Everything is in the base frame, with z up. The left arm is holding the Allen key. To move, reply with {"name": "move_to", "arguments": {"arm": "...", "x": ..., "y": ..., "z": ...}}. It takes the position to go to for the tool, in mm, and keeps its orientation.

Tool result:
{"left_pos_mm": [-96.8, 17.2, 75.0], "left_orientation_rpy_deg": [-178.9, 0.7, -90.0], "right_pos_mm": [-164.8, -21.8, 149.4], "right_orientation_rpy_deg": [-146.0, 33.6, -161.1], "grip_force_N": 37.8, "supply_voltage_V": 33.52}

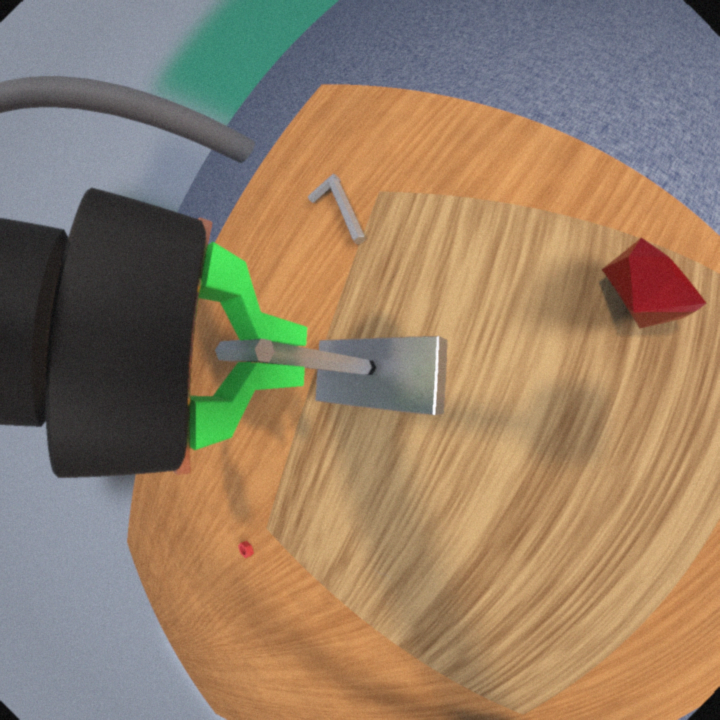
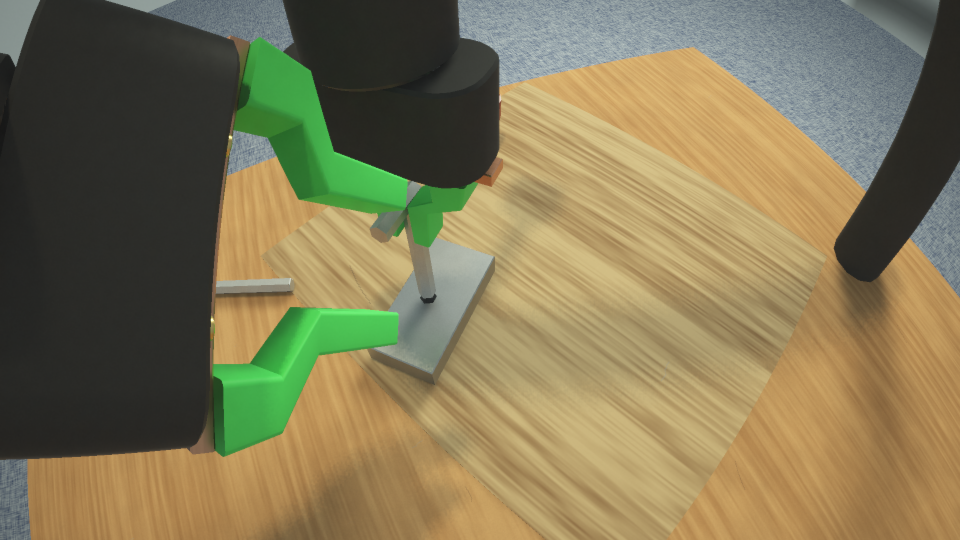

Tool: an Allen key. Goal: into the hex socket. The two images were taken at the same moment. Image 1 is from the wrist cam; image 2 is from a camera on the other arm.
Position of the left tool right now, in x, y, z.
[-96.8, 17.2, 75.0]
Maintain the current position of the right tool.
{"name": "move_to", "arguments": {"arm": "right", "x": -164.8, "y": -21.8, "z": 149.4}}
